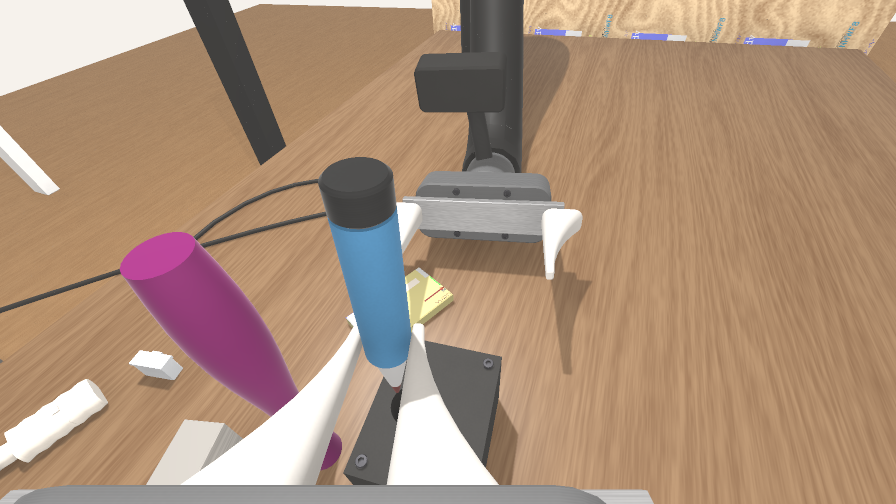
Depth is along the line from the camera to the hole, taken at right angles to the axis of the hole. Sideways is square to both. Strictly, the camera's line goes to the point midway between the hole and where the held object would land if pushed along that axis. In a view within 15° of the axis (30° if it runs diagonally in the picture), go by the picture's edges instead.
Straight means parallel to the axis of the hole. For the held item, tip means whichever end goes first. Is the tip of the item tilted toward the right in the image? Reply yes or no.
no

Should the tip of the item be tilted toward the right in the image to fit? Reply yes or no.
yes

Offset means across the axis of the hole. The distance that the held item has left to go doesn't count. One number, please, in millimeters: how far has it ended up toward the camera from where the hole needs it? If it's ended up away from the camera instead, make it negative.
+0.8 mm

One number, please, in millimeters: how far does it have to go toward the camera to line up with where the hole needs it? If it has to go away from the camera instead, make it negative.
-0.8 mm

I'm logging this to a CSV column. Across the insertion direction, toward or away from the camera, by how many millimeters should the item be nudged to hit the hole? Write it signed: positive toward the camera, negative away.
-0.8

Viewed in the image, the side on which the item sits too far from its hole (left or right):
Left

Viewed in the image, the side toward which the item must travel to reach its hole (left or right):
Right
